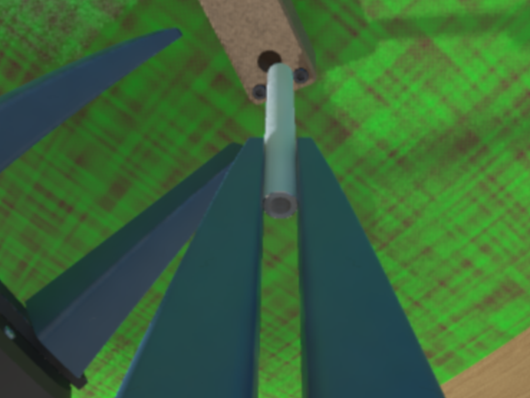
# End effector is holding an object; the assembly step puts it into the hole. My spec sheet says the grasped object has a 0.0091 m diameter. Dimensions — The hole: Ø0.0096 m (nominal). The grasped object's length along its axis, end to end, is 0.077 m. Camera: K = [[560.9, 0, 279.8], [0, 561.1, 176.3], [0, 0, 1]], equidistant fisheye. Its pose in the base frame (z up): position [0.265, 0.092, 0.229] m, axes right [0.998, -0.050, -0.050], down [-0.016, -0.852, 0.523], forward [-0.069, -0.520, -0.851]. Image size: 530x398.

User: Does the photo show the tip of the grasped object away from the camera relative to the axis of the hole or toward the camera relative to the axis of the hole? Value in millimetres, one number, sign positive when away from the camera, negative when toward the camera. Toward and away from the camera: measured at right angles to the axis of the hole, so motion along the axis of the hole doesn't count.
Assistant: 0.7
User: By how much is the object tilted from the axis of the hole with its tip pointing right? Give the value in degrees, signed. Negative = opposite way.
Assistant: -4
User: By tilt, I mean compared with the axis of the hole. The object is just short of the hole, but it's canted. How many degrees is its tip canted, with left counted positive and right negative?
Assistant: +4°
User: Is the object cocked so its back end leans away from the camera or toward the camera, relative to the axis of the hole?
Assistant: Away
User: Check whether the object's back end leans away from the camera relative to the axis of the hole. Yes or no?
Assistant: Yes
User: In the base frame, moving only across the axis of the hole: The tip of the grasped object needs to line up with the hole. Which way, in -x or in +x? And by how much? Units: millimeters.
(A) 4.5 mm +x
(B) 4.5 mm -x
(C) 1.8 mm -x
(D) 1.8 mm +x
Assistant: B
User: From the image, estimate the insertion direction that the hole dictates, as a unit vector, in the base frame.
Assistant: [0.00, 0.00, -1.00]
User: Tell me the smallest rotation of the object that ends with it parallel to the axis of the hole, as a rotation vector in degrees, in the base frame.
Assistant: [-4, -3, 0]
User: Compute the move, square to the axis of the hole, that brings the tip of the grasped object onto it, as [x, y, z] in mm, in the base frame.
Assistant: [-4.5, 1.7, 0.0]
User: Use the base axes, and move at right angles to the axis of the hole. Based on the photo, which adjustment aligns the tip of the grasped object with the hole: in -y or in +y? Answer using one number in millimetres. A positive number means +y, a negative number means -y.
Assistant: 1.7
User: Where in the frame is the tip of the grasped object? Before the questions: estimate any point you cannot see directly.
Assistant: [280, 74]
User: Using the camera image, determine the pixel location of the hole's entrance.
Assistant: [269, 61]
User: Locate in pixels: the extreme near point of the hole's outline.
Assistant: [271, 50]
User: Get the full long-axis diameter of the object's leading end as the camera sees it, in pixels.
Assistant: 25 px
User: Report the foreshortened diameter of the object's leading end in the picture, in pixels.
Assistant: 22 px
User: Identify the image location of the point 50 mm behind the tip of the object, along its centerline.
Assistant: [280, 148]
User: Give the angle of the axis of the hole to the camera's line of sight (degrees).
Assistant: 20°
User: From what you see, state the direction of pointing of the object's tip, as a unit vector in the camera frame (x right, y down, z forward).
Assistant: [0.00, -0.59, 0.81]
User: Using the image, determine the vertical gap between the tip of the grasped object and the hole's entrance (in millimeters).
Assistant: 9.6 mm
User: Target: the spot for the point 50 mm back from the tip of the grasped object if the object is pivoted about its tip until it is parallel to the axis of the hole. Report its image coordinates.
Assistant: [271, 136]
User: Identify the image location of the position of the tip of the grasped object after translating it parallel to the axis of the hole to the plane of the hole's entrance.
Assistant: [281, 65]
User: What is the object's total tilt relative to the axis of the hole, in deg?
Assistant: 5°
